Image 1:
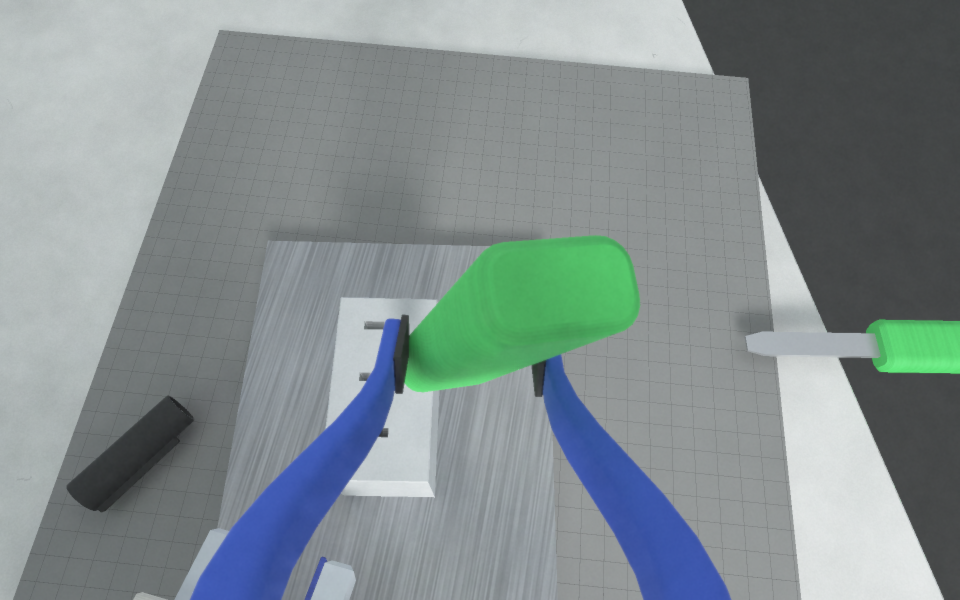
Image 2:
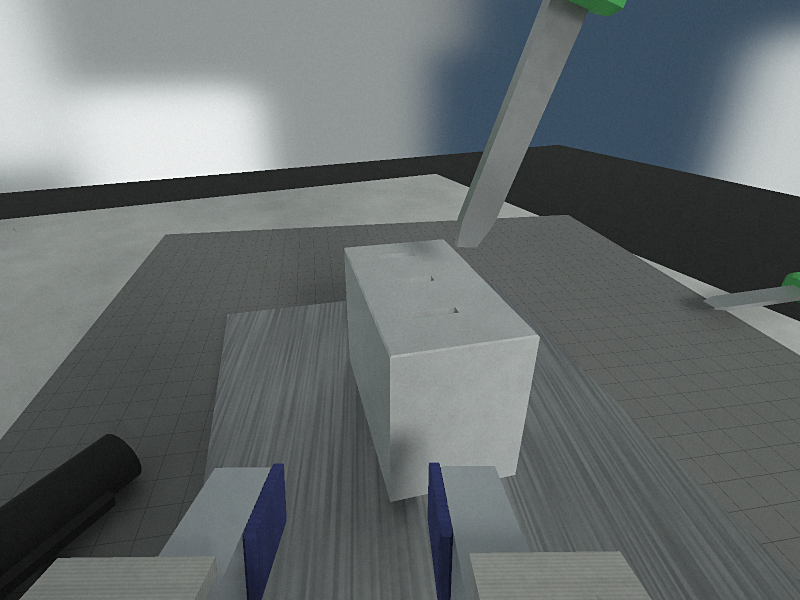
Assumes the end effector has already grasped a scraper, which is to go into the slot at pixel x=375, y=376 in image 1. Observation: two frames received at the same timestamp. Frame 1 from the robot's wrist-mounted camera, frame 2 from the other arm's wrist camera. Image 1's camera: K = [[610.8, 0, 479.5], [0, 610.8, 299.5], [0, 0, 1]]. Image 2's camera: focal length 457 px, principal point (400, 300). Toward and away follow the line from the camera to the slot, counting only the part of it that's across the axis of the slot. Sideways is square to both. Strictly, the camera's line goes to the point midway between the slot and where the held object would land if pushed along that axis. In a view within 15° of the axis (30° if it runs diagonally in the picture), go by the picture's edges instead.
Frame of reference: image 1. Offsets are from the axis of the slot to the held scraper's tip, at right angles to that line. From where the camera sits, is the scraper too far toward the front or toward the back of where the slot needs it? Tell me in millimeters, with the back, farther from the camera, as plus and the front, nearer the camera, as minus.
-11 mm

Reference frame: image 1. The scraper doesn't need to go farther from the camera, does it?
Yes, it does.

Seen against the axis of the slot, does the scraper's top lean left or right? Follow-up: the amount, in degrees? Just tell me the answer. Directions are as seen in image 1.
Right, 9°

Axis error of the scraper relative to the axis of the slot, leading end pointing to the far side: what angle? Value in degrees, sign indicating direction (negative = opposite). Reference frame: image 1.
15

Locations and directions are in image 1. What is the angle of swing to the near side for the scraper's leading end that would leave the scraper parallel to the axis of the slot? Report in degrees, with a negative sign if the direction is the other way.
15

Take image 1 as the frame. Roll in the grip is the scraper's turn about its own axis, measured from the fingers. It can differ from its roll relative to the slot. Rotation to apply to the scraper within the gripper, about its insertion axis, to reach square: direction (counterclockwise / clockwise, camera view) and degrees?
clockwise, 11°

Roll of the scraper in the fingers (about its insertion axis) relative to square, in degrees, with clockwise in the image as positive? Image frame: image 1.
-11°

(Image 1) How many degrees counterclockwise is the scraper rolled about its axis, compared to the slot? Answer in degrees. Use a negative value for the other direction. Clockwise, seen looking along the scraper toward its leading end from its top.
12

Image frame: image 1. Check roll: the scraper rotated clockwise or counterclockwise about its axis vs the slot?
Counterclockwise

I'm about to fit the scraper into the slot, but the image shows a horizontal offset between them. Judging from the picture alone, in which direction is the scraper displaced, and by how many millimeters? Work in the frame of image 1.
Right, 10 mm.
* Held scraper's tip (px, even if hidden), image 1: (409, 384)
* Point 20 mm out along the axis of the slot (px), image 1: (367, 360)
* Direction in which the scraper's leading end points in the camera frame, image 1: [-0.26, 0.23, 0.94]
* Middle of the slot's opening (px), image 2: (413, 280)
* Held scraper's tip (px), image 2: (465, 246)
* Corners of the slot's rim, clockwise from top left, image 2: (392, 280), (431, 275), (434, 280), (395, 284)
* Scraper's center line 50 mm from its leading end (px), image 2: (544, 56)
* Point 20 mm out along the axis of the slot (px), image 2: (415, 215)
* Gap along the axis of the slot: 12 mm
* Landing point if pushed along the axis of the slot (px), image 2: (462, 283)
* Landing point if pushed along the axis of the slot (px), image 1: (411, 392)

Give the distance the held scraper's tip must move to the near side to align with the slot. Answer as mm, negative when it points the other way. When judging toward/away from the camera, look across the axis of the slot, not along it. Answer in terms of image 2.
-1

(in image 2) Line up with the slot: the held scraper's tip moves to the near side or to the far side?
Far side
